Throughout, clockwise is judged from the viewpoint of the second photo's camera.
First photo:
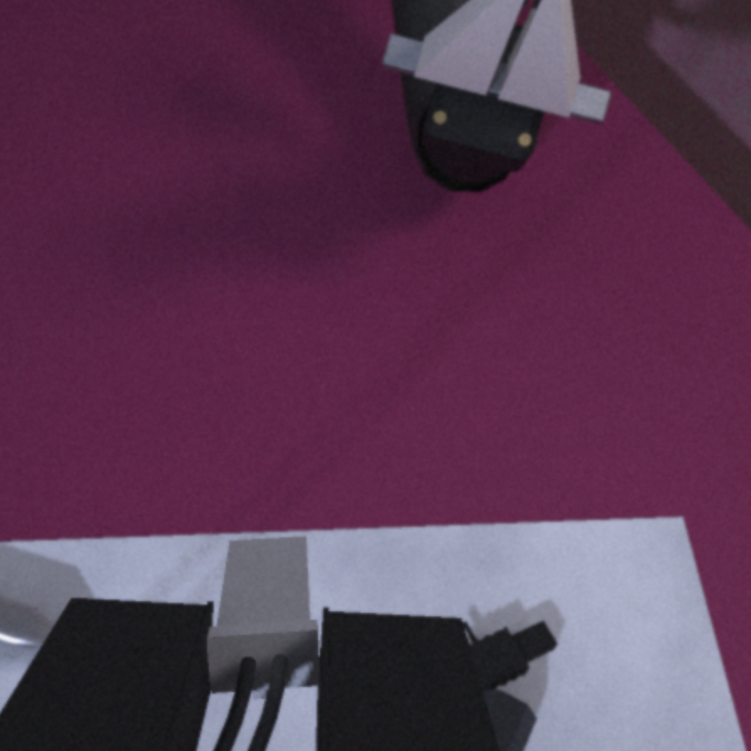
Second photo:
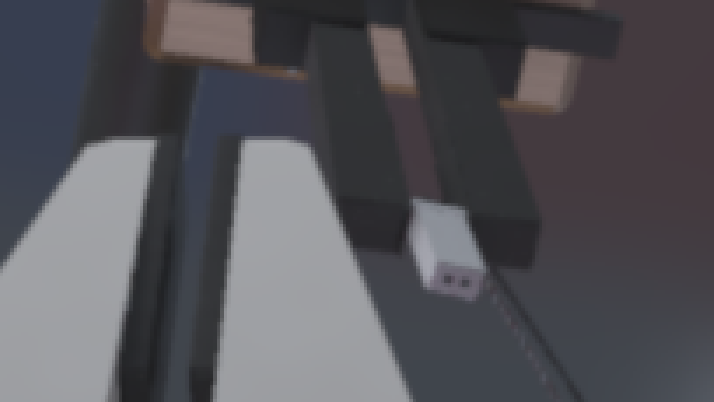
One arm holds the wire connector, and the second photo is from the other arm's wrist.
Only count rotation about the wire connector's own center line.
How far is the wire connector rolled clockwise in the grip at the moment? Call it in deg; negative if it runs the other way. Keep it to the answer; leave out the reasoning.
6.1
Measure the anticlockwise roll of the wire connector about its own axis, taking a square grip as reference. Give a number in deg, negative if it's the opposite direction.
-6.1
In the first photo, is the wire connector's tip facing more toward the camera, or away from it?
away
